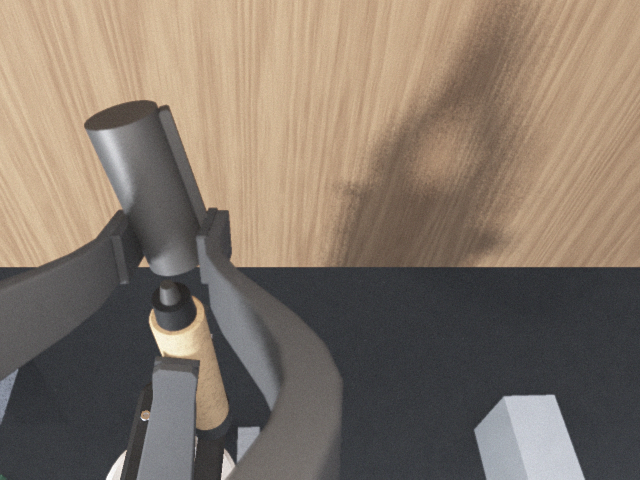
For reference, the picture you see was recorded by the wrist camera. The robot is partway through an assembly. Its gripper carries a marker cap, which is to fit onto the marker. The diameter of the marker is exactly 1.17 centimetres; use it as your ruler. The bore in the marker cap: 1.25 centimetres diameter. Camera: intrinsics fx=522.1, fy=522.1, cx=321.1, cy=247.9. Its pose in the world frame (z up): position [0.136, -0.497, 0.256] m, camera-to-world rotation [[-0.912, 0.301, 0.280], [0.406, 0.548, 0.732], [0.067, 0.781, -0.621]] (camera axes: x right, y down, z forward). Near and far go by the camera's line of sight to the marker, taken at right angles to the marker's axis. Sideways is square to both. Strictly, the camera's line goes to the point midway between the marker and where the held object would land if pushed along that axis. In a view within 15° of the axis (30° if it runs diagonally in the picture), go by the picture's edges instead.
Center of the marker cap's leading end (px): (180, 256)
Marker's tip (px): (166, 284)
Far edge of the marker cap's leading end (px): (176, 241)
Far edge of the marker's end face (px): (165, 279)
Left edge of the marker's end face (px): (160, 286)
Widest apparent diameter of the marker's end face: 14 px
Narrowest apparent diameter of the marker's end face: 10 px
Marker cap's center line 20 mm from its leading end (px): (152, 190)
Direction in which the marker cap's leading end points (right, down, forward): [0.17, 0.79, 0.58]
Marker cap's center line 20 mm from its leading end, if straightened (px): (164, 200)
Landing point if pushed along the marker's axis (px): (185, 277)
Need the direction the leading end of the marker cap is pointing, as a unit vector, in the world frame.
[0.25, 0.93, 0.27]
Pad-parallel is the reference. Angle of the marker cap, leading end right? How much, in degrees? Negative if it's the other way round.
11
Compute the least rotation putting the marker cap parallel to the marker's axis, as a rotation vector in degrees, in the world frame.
[-11, 6, -10]
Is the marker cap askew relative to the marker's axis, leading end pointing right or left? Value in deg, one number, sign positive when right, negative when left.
5
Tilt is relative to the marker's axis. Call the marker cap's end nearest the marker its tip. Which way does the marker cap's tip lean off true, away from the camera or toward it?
Toward
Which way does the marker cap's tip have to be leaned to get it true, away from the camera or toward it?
Away
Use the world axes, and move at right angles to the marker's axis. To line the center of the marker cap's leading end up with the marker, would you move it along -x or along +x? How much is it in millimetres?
4 mm +x
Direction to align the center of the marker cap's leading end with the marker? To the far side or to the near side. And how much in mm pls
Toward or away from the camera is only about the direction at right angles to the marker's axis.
1 mm to the near side
